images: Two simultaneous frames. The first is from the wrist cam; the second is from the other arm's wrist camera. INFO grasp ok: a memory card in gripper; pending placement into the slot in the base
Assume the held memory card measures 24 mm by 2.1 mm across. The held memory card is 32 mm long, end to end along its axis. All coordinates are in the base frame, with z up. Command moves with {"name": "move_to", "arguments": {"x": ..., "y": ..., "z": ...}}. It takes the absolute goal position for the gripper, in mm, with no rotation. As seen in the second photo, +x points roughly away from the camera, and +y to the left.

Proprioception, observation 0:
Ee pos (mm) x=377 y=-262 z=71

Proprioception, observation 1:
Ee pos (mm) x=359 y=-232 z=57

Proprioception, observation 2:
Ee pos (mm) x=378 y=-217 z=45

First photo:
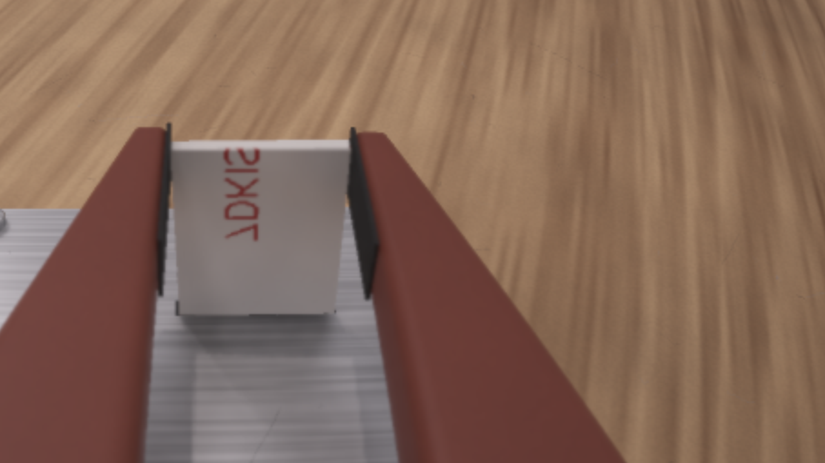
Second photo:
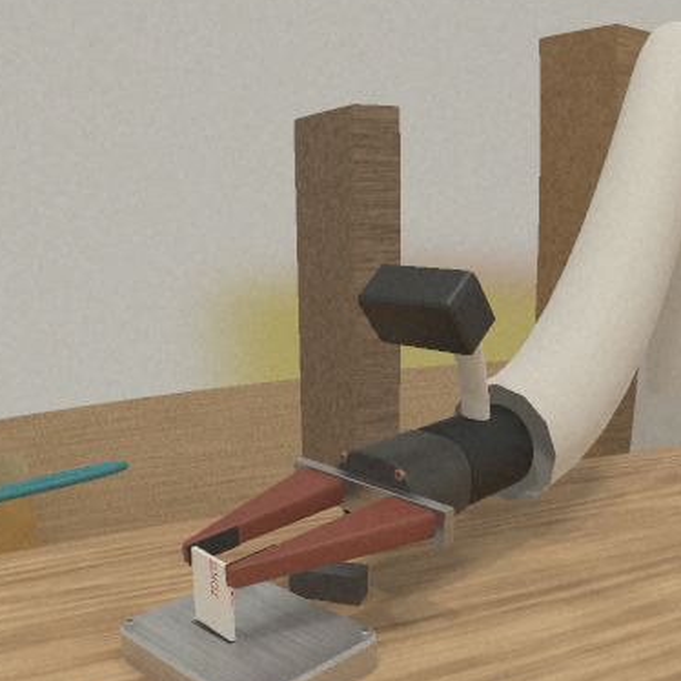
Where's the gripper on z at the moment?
45 mm
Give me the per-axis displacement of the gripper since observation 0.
x=1 y=45 z=-26
